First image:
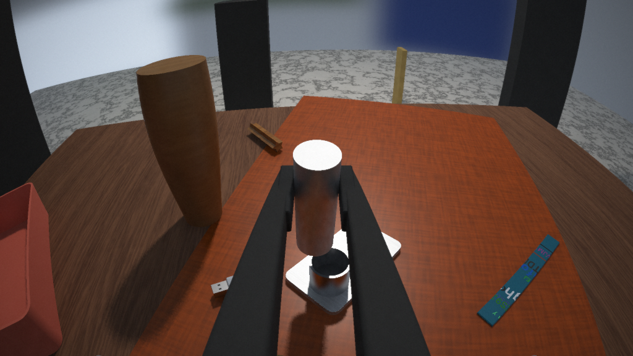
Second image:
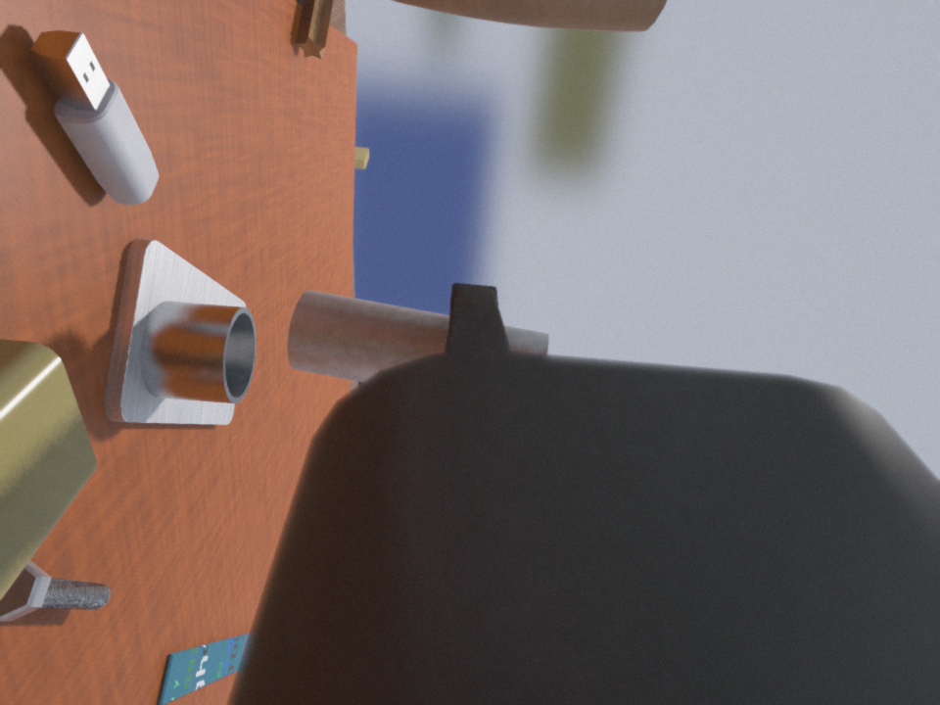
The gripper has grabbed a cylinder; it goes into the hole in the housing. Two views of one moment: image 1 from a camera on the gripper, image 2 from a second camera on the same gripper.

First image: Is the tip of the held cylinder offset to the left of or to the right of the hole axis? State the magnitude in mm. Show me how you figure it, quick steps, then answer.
Leading end at (314, 241), hole at (330, 261)
Gap along the axis ≈ 18.1 mm
Pushed straight in, it lands at (314, 260)
Its miss has a component of 15.3 px to the left
Scale that way ≈ 1.53 px/mm
Offset = 15.3 / 1.53 = 10.0 mm
Final answer: 10.0 mm left
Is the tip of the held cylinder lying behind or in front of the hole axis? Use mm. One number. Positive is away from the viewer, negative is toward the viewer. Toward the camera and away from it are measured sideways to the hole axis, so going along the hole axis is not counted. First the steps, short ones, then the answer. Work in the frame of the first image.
The first image: leading end at (314, 241), hole at (330, 261)
The second image: leading end at (303, 329), hole at (241, 355)
Let g be the gap along the axis, d the offset away from the first image's camera, and s the offset to the right in the first image
s ≈ -10.0 mm
In the first image it looks 12.1 mm out along the axis: 0.65 g + 0.76 d + 0.03 s = 12.1
In the second image it looks 15.7 mm out along the axis: 0.95 g + 0.25 d + 0.18 s = 15.7
Solving: g = 18.2 mm, d = 0.7 mm
Final answer: 0.7
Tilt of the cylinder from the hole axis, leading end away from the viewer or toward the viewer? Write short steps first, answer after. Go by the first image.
If it were straight, the cylinder would be seen about 44° from end-on
It's seen about 36° from end-on
Its tail end leans 44 - 36 = 8° toward the viewer, so its leading end points away from the viewer
Final answer: away
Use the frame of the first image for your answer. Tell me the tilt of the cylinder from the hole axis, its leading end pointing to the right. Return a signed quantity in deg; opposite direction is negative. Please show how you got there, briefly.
Leading end at (314, 241)
50 mm back along its center line: (316, 182)
If it were straight, that would be at (314, 173)
The difference has a component of 2.6 px to the right
At about 1.96 px/mm, that's 2.6 / 1.96 = 1.3 mm
Its tail end leans asin(1.3 / 50) = 1° that way, so its leading end points to the left
Final answer: -1
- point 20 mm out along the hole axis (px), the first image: (331, 240)
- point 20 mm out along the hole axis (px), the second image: (311, 360)
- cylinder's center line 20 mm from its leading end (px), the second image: (372, 342)
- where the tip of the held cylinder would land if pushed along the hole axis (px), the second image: (238, 324)
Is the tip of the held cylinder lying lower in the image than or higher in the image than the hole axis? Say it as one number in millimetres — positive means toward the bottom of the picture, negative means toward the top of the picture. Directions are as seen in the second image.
-8.7
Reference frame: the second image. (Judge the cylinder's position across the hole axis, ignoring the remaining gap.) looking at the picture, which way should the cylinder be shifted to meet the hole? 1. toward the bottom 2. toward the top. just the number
1
